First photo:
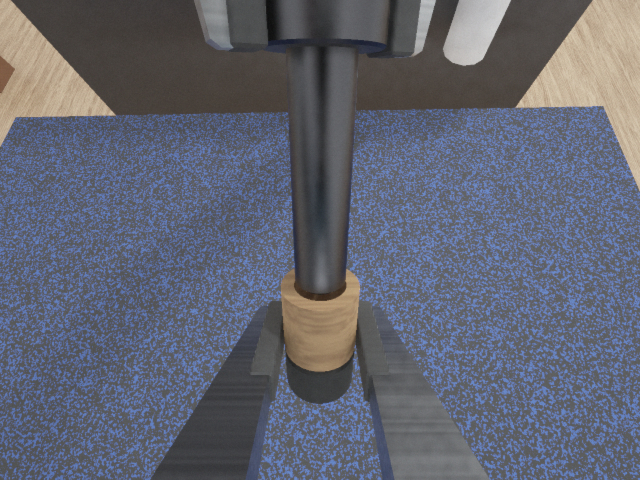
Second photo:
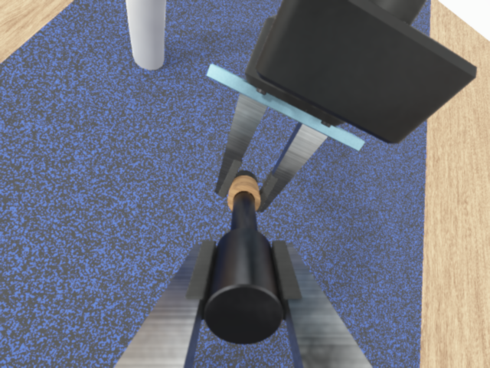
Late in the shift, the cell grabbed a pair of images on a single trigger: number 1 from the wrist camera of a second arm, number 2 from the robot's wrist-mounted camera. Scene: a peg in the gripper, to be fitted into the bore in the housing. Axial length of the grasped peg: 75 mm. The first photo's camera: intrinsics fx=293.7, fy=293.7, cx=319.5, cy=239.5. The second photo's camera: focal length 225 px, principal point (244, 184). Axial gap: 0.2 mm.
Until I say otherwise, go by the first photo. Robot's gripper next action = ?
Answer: It's lined up and straight, so slide it straight in.
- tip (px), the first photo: (320, 283)
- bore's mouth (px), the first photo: (320, 283)
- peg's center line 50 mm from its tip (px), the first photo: (322, 29)
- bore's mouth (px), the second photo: (244, 201)
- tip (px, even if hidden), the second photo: (244, 201)
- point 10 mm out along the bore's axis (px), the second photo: (243, 208)
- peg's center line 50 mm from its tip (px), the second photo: (243, 256)
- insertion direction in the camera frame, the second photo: [0.00, -0.33, 0.94]
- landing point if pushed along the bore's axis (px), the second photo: (244, 201)
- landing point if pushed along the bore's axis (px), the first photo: (320, 283)
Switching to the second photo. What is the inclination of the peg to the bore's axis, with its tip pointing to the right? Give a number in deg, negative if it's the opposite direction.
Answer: 0
